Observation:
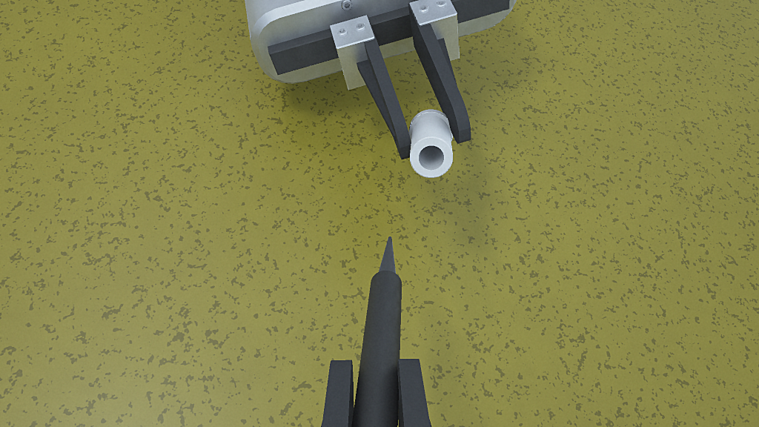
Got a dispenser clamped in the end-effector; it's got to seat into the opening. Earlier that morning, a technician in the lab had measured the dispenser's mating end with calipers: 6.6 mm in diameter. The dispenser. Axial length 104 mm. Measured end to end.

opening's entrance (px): (431, 157)
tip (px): (390, 237)
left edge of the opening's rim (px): (418, 156)
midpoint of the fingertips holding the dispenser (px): (375, 376)
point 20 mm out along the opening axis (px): (431, 175)
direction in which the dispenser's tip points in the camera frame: [0.05, -0.39, 0.92]
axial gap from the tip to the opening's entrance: 7.9 mm
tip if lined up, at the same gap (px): (431, 164)
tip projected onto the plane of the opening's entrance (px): (391, 229)

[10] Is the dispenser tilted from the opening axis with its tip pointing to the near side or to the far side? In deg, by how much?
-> 0 degrees

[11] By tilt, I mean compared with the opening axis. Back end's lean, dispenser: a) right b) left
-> a

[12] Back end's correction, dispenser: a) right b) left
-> b

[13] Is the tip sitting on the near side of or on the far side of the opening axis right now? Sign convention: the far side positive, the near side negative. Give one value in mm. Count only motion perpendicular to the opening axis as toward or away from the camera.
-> 29.2

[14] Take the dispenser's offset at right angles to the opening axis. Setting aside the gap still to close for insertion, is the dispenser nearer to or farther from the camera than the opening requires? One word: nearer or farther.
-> farther
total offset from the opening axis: 31.9 mm
